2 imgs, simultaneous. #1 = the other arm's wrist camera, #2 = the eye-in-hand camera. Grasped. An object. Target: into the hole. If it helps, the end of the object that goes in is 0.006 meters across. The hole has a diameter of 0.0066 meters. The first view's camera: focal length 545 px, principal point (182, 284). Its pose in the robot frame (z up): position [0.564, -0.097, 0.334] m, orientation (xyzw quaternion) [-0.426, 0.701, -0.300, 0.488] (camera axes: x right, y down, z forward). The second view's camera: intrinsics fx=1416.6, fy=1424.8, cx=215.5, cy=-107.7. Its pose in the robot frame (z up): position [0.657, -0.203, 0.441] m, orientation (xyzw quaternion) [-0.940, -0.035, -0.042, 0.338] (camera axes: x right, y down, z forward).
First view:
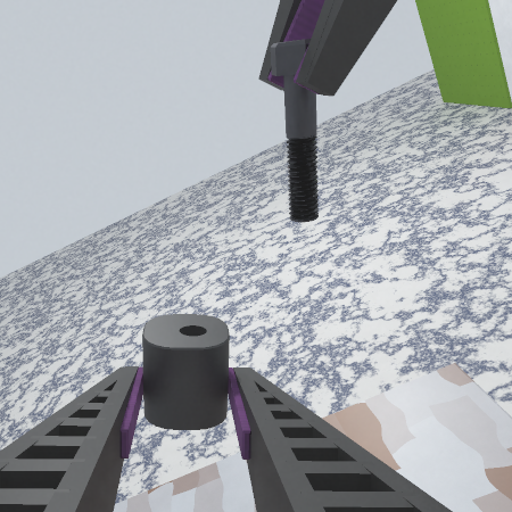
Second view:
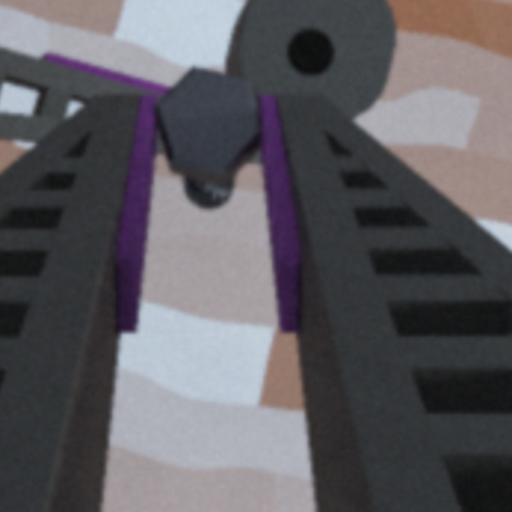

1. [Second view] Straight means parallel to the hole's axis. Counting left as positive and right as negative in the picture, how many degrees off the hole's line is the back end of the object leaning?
4°
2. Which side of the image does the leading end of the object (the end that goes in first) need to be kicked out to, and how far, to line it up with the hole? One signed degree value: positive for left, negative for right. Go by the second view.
4°
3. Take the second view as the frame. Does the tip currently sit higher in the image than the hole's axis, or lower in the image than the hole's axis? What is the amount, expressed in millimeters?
19 mm lower
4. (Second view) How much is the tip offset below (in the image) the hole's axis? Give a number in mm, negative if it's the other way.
19
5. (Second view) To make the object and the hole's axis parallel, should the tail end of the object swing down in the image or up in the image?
Down
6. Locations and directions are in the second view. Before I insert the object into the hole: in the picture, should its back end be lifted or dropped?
Dropped
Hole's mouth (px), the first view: (193, 330)
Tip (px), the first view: (303, 218)
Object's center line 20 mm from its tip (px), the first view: (300, 116)
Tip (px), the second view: (209, 184)
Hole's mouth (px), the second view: (310, 52)
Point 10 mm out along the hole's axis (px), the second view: (321, 42)
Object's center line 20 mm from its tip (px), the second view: (209, 148)
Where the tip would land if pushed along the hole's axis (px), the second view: (193, 191)
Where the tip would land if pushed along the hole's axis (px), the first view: (294, 350)
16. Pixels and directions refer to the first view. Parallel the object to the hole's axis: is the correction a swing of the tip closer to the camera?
Yes
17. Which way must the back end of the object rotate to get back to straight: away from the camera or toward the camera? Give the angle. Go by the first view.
Away from the camera, 7°
